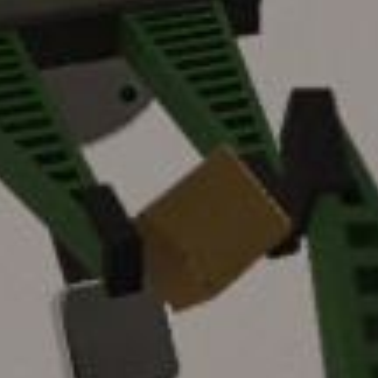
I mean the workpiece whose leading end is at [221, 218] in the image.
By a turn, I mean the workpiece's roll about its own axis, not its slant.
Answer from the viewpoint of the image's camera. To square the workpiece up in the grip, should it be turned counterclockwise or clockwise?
Clockwise
